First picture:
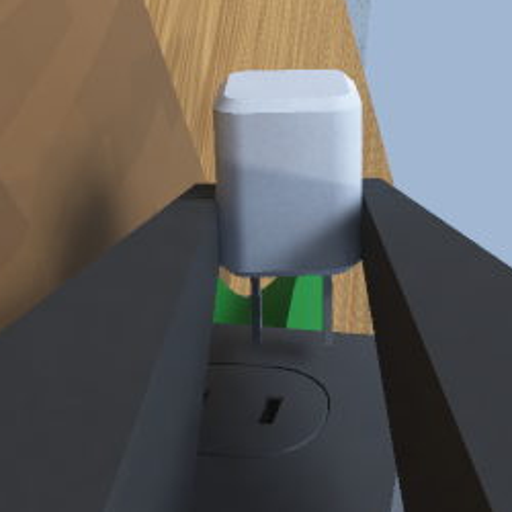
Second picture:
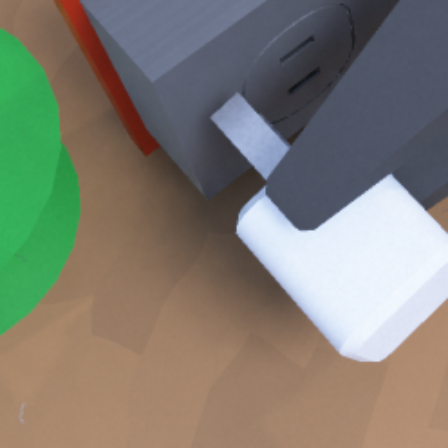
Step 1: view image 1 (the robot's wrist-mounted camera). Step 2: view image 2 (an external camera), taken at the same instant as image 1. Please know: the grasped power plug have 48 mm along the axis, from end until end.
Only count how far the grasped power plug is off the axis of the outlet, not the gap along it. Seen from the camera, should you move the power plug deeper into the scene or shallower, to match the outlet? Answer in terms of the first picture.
Shallower
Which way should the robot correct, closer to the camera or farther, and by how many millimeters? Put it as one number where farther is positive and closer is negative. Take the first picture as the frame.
-14 mm
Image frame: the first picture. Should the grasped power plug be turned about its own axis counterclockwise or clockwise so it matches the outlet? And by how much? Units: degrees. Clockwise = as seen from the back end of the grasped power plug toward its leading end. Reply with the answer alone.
13° clockwise
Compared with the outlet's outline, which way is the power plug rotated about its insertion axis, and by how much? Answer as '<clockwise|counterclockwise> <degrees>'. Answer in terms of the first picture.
counterclockwise 13
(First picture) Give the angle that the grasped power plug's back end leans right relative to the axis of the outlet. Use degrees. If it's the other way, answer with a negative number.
0
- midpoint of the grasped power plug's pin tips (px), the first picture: [292, 341]
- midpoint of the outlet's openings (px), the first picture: [232, 406]
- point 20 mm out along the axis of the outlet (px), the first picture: [227, 294]
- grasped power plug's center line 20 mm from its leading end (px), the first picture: [290, 238]
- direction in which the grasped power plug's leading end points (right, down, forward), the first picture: [0.01, 0.97, 0.23]
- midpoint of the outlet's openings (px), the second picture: [300, 66]
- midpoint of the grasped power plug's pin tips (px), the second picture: [236, 114]
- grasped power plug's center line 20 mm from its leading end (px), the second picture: [307, 193]
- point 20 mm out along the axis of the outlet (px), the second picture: [369, 138]
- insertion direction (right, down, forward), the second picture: [-0.68, -0.65, 0.35]
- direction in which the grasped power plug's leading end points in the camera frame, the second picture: [-0.68, -0.65, 0.35]
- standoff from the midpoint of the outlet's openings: 3 mm
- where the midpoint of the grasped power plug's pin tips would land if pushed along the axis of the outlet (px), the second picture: [225, 103]
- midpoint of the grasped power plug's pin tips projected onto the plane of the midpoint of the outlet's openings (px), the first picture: [293, 357]
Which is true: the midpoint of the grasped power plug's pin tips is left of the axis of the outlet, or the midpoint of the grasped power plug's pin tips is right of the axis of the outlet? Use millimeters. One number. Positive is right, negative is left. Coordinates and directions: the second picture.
-15
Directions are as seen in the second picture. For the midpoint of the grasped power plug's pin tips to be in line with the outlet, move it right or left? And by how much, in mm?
15 mm right
